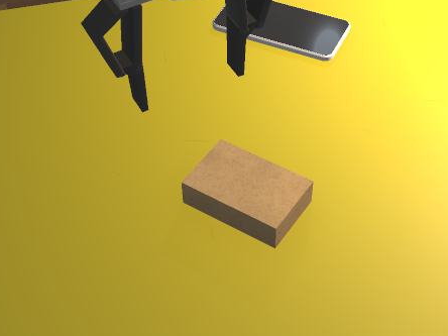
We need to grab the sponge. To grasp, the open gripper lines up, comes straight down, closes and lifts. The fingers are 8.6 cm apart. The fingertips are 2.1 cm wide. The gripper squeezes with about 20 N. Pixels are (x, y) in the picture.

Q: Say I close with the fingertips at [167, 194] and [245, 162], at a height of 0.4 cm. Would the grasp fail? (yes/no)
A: yes
